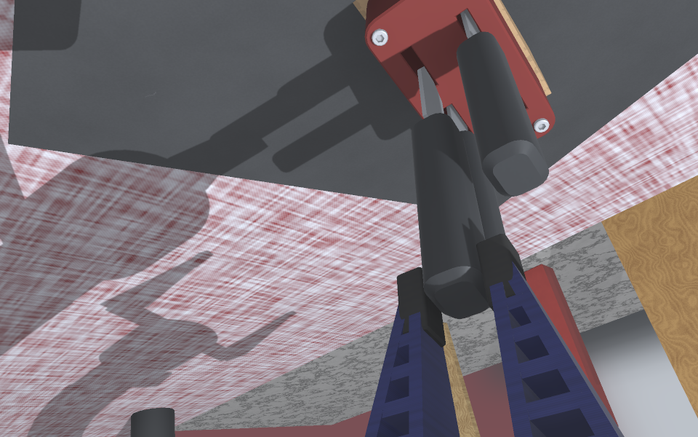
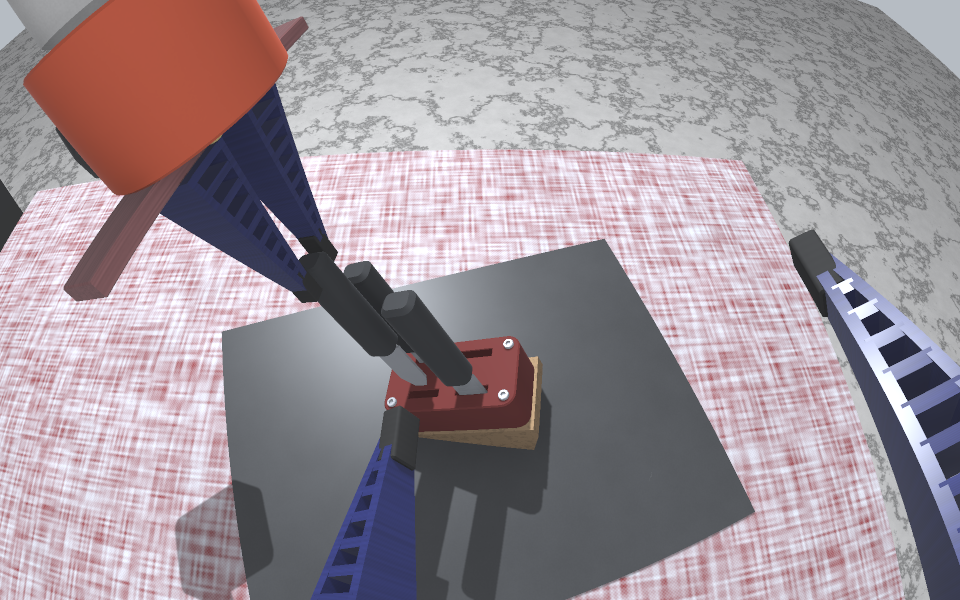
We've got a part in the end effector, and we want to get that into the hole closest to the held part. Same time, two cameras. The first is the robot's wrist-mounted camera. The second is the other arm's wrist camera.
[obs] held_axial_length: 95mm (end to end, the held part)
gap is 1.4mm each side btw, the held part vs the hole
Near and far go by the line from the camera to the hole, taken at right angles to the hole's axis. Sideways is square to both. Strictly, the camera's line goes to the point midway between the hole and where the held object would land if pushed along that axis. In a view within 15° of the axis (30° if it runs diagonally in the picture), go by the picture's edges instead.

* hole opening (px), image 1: [419, 69]
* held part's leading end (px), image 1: [428, 74]
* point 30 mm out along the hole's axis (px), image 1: [424, 116]
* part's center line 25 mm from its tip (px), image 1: [434, 114]
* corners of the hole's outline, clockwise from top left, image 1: [400, 53], [410, 46], [437, 85], [427, 91]
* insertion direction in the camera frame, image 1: [0.05, -0.67, 0.74]
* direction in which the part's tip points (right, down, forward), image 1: [0.04, -0.67, 0.75]
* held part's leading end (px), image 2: [421, 384]
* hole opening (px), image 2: [423, 393]
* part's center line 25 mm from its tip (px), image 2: [396, 359]
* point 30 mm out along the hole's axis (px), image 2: [393, 364]
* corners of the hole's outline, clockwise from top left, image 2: [409, 391], [438, 389], [437, 396], [407, 398]
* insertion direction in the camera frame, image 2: [0.37, 0.58, 0.72]
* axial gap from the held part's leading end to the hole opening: 5 mm
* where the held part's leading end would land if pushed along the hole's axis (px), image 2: [425, 389]
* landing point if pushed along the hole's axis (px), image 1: [427, 67]

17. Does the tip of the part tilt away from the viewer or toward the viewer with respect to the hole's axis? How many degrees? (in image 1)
0 degrees

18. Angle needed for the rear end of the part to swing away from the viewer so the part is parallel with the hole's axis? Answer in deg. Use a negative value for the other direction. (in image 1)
0

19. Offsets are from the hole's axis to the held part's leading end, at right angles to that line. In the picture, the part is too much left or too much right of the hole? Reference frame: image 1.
Too much right

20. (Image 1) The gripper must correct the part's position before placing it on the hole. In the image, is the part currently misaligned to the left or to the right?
To the right

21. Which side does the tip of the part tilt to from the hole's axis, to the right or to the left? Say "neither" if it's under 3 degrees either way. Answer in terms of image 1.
neither

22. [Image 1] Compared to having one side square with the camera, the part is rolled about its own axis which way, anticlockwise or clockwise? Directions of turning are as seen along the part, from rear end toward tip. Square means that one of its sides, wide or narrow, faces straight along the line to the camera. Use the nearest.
anticlockwise

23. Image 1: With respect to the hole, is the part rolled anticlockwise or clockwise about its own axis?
clockwise

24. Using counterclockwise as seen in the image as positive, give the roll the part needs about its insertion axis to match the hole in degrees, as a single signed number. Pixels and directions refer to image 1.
3

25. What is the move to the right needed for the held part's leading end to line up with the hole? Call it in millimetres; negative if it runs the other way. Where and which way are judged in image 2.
-2

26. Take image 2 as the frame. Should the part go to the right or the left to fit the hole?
It should go to the left.

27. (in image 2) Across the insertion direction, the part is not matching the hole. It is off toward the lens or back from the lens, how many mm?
Back from the lens, 1 mm.

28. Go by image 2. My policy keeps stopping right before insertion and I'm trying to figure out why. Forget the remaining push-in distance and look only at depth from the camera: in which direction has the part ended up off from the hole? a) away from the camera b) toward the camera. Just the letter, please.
a
